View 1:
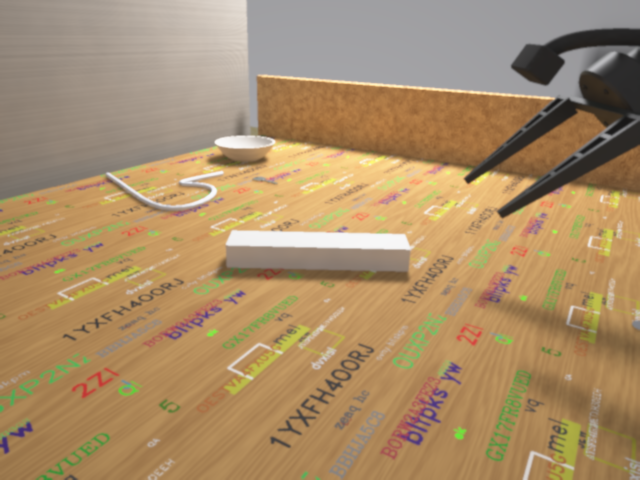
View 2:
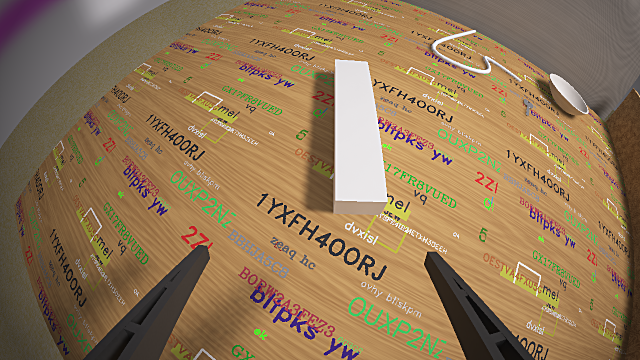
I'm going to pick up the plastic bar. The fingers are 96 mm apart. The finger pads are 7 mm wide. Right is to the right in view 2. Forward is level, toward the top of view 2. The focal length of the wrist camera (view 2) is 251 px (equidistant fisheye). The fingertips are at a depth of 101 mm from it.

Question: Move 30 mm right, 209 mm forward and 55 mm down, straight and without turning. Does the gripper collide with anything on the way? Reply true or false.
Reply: false

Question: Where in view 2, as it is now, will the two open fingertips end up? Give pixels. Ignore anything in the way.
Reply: [301, 70] and [388, 74]

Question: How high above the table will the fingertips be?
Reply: 29 mm

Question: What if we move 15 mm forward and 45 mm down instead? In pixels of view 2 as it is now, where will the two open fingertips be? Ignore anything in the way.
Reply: [239, 247] and [394, 251]

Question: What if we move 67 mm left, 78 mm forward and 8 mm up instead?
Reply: [142, 119] and [282, 112]

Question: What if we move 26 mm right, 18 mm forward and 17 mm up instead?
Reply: [259, 199] and [482, 203]

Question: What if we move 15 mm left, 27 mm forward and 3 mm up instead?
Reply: [189, 195] and [389, 201]
